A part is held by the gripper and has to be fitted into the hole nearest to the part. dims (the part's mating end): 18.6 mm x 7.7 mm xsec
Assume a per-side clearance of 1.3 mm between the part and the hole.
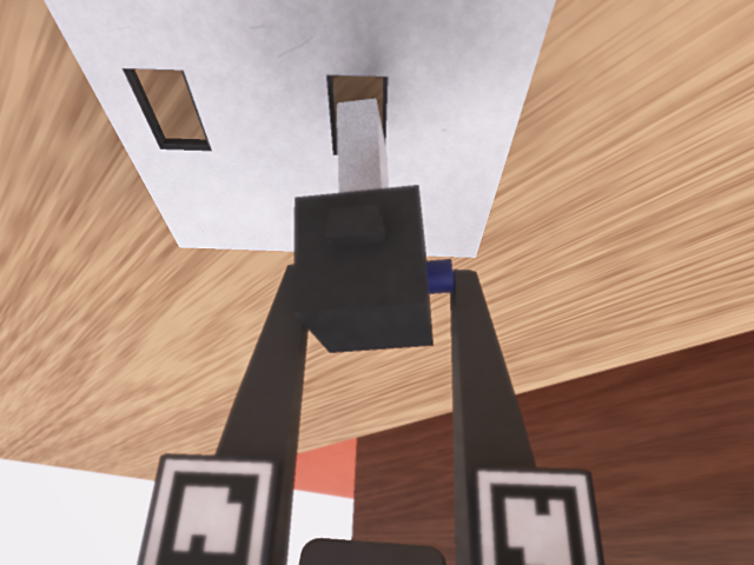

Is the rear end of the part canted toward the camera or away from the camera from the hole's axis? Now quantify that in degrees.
9 degrees away
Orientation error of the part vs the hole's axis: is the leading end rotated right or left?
Left
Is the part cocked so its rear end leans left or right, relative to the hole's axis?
Right
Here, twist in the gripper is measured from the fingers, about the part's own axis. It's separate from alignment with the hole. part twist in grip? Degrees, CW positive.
-7°
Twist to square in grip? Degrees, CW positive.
+7°
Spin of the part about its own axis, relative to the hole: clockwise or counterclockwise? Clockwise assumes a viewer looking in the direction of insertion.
Counterclockwise
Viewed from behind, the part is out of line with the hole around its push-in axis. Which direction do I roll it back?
Clockwise
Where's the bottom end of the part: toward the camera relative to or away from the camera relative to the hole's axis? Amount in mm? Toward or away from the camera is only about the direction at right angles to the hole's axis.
3 mm toward
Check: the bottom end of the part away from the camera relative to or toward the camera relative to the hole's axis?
Toward
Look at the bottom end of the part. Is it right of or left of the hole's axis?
Right
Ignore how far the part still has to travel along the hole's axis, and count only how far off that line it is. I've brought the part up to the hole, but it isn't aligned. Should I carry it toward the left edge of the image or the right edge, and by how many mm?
The left edge, 1 mm
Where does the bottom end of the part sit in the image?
(363, 128)
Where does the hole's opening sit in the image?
(358, 119)
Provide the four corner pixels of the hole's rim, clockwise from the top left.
(331, 78), (383, 80), (381, 153), (336, 152)
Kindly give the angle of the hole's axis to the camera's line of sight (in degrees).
45
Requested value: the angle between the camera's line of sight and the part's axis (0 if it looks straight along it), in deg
54
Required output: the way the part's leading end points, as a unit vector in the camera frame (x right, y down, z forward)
[-0.04, -0.94, 0.35]
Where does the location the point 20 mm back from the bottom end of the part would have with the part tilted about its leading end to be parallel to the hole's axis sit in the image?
(358, 206)
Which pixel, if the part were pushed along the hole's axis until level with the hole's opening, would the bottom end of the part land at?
(364, 109)
